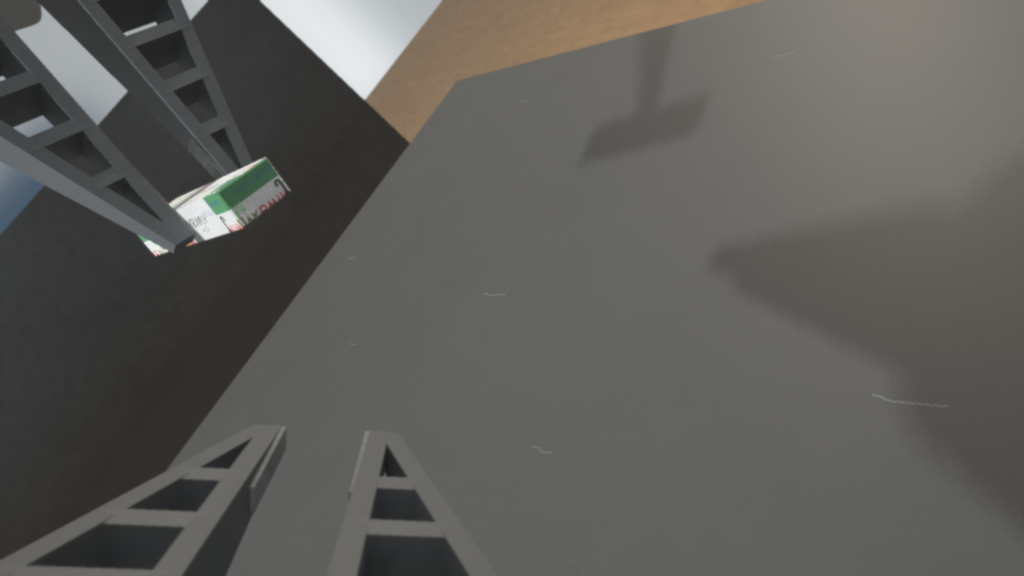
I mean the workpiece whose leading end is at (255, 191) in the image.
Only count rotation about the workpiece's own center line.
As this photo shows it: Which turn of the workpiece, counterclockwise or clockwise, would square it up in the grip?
clockwise
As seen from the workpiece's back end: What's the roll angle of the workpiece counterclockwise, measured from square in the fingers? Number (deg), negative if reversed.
-4.7
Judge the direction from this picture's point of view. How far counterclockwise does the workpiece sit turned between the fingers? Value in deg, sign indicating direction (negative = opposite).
4.7
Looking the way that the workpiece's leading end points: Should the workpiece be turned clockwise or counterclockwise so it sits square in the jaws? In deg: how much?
4.7° counterclockwise
